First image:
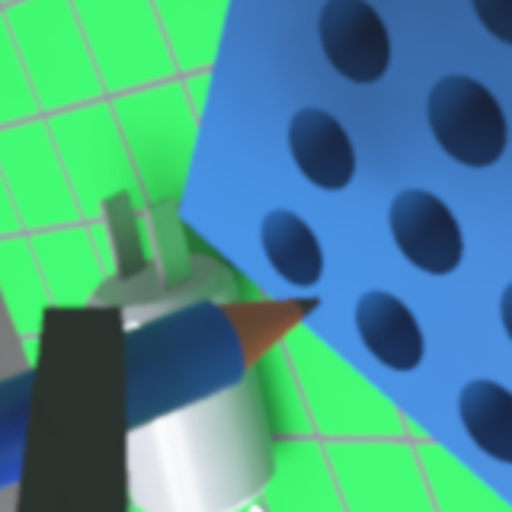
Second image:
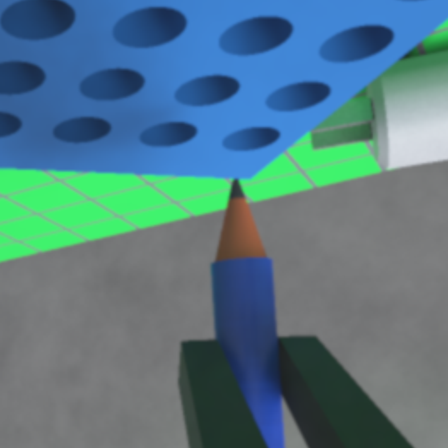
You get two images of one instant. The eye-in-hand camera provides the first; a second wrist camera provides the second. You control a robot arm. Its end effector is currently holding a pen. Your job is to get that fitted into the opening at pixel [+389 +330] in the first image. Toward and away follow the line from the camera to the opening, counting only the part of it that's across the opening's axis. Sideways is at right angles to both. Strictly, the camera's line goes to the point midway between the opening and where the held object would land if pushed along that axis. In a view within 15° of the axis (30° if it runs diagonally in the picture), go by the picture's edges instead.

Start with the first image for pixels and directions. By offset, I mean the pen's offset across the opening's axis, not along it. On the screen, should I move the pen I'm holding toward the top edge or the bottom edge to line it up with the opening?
bottom

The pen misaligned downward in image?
No

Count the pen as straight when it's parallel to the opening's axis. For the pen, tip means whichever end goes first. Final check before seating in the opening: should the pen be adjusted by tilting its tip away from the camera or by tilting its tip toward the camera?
It should be adjusted by tilting its tip 6° away from the camera.

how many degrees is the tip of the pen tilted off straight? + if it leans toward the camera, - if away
+6°

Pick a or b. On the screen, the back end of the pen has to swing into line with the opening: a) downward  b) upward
a

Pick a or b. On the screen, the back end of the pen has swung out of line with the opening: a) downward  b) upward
b

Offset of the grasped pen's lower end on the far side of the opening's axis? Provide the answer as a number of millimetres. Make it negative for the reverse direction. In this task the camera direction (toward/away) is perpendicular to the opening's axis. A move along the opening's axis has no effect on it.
-10.4
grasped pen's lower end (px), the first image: (318, 300)
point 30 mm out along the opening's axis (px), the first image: (218, 440)
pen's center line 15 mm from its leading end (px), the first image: (211, 345)
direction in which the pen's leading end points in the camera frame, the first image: [0.84, -0.27, 0.47]
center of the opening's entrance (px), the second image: (297, 97)
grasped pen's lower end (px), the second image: (235, 179)
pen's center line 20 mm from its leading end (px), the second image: (243, 295)
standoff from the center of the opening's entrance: 15.2 mm
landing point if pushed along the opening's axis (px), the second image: (226, 98)
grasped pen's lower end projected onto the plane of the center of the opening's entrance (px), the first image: (403, 250)

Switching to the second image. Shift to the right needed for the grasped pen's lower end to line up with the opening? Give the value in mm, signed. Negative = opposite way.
+11.8

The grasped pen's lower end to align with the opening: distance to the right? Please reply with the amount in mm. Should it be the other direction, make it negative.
+11.8

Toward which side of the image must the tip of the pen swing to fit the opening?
Left

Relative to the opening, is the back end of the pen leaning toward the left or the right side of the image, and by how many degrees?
Toward the left side, 3 degrees
